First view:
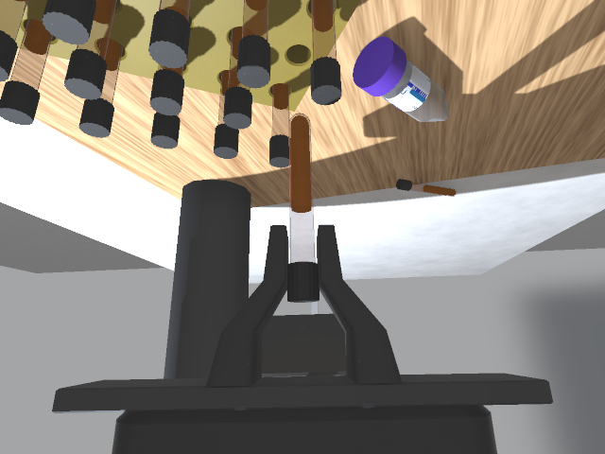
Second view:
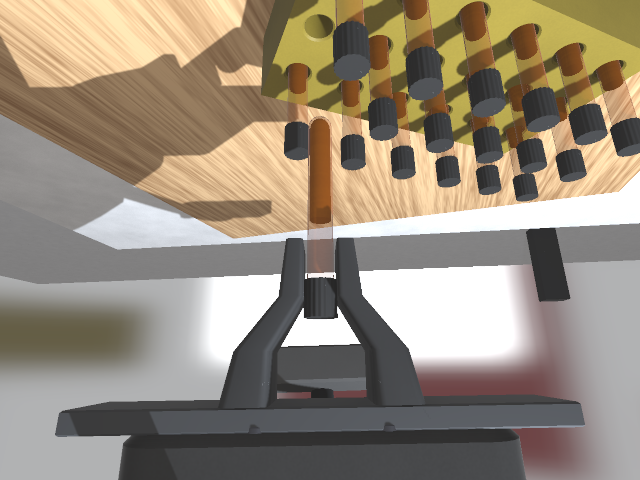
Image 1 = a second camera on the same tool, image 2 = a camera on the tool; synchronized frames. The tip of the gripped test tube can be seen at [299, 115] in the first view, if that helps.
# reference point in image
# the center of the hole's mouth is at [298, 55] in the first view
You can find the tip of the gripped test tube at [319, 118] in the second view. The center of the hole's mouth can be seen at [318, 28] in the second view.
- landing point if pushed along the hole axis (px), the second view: [319, 41]
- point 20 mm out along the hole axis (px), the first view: [299, 94]
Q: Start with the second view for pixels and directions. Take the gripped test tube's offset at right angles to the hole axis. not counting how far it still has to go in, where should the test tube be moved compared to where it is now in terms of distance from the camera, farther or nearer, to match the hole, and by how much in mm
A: nearer, 6.2 mm
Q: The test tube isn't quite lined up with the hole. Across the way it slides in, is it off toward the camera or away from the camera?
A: away
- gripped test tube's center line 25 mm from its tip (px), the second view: [320, 181]
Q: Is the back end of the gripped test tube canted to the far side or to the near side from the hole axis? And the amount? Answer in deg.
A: far side, 1°
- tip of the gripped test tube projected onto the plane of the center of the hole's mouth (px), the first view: [298, 44]
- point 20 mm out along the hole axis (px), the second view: [319, 72]
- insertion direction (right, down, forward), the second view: [-0.01, -0.95, 0.31]
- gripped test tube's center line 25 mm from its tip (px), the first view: [300, 173]
